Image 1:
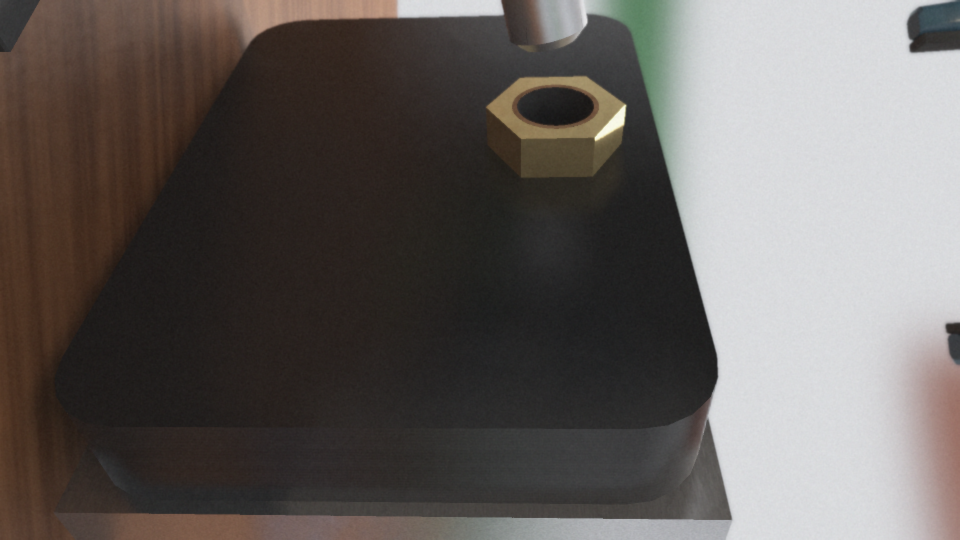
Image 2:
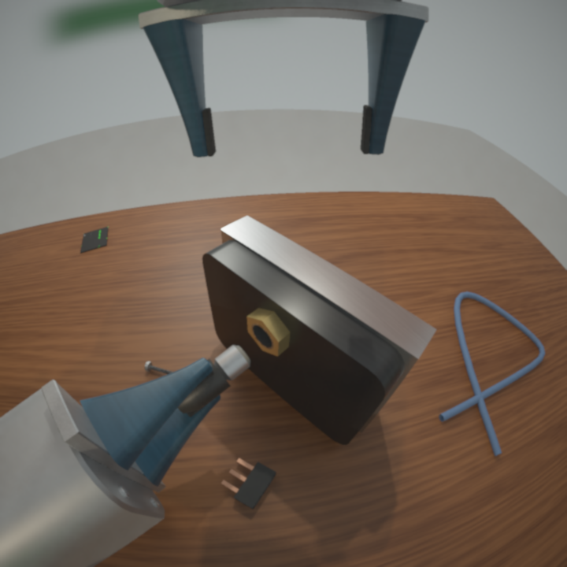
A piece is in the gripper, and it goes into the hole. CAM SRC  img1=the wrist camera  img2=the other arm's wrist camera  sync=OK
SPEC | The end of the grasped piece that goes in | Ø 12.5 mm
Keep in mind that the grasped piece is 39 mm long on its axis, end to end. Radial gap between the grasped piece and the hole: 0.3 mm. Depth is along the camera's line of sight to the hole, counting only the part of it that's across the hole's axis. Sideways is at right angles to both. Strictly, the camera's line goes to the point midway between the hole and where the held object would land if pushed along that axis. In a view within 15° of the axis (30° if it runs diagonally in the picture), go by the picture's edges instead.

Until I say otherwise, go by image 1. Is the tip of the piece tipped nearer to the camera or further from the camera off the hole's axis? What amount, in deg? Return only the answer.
nearer, 6°
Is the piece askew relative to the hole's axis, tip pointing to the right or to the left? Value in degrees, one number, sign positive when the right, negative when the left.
+12
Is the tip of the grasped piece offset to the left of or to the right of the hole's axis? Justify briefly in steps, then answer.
Tip at (550, 41), hole at (555, 105)
Gap along the axis ≈ 11.9 mm
Pushed straight in, it lands at (548, 107)
Its miss has a component of 6.8 px to the left
Scale that way ≈ 5.91 px/mm
Offset = 6.8 / 5.91 = 1.2 mm
Final answer: left
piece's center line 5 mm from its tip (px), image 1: (543, 9)
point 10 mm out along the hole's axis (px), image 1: (557, 50)
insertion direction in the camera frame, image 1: [0.04, 0.74, 0.67]
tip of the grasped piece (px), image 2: (244, 353)
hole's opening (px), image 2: (262, 336)
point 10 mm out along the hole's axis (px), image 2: (246, 349)
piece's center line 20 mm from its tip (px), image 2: (209, 380)
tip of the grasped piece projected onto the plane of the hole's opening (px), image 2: (263, 338)
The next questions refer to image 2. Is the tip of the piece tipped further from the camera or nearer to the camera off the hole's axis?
nearer
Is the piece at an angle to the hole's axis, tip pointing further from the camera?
no
